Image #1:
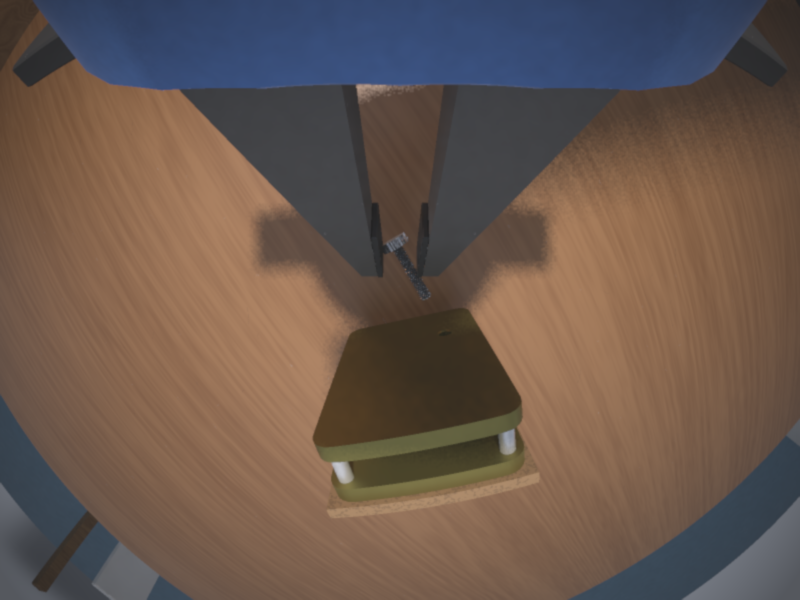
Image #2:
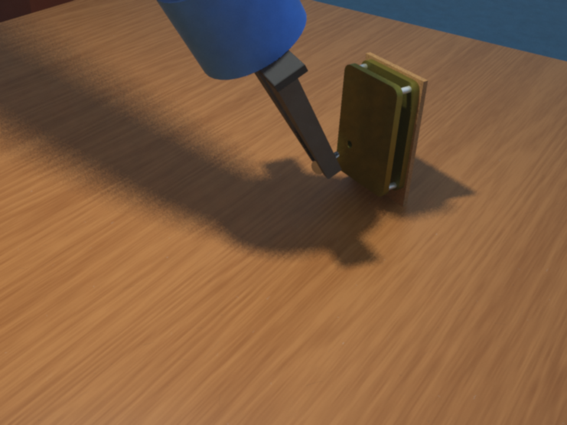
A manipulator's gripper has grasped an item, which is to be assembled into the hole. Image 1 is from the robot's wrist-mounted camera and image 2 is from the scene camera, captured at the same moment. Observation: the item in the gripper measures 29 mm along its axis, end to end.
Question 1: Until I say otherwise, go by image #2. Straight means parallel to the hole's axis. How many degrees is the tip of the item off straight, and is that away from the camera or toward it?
14°, away from the camera
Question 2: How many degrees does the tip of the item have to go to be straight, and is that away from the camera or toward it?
14°, toward the camera
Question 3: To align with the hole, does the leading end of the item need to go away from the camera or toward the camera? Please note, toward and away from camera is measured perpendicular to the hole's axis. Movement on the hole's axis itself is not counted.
away
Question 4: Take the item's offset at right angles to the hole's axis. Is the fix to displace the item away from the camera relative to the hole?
Yes
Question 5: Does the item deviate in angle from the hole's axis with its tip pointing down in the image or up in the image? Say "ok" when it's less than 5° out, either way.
up
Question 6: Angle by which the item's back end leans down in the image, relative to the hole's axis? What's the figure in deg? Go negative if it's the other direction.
11
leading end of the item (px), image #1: (426, 297)
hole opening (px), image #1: (444, 332)
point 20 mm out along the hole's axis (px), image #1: (436, 289)
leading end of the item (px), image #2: (337, 154)
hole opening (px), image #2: (349, 144)
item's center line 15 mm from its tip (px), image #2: (327, 160)
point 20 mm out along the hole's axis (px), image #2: (330, 150)
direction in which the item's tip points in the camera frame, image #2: [0.60, -0.43, 0.67]
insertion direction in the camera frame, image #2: [0.82, -0.29, 0.50]
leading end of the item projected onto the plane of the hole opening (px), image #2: (352, 148)
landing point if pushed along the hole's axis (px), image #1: (433, 333)
